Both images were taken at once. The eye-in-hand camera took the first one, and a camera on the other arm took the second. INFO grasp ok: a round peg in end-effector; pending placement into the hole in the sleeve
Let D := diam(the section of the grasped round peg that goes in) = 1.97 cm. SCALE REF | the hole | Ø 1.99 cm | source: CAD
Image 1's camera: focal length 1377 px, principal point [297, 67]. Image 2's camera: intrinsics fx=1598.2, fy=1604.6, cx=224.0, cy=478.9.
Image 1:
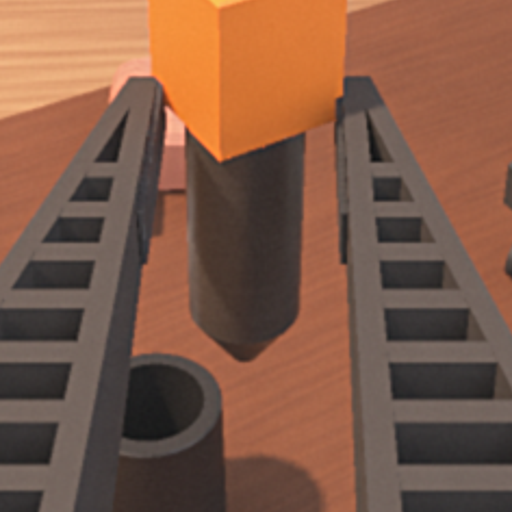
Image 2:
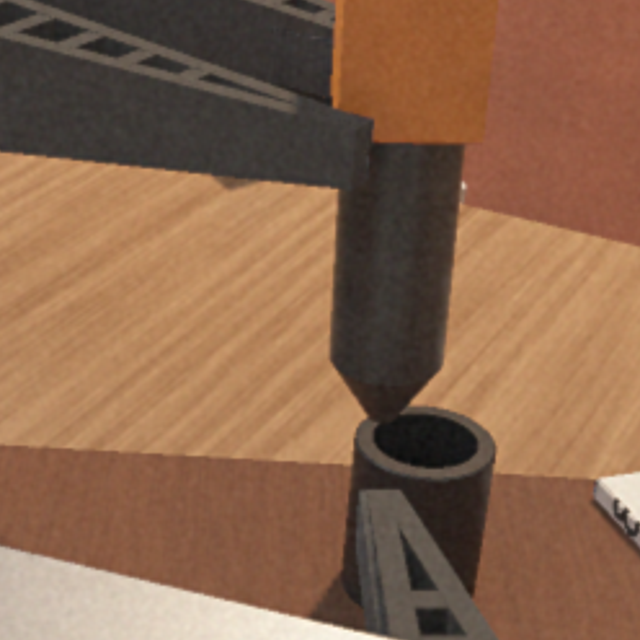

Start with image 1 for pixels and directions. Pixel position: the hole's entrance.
[151, 401]
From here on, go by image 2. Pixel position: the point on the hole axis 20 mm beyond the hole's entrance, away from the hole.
[437, 344]
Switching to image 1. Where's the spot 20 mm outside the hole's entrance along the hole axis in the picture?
[144, 320]
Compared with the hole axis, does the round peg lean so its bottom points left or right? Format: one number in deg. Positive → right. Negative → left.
-1.2
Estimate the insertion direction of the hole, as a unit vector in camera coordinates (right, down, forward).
[0.00, 0.85, 0.53]
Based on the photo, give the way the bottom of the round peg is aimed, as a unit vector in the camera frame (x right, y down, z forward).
[-0.02, 0.84, 0.54]
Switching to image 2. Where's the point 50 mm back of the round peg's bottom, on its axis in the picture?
[402, 142]
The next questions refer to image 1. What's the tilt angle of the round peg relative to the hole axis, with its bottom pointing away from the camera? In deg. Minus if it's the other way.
1.1
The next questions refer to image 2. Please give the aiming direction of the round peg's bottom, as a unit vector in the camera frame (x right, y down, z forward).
[-0.01, 0.84, 0.55]
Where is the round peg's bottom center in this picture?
[381, 416]
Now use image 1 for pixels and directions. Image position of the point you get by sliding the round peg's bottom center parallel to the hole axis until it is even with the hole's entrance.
[245, 405]
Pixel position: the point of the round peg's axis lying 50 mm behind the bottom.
[245, 127]
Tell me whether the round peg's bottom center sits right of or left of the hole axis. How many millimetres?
right, 17.5 mm
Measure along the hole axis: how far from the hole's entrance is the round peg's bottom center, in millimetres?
13.1 mm
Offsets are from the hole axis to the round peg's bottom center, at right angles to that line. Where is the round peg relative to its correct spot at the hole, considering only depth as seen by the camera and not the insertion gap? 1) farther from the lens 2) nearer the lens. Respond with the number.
2
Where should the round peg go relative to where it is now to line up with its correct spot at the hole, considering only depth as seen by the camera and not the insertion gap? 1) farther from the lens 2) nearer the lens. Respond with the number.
1
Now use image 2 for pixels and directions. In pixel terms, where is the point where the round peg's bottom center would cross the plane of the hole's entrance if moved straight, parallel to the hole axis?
[374, 479]
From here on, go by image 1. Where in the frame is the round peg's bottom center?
[244, 353]
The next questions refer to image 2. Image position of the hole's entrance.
[425, 440]
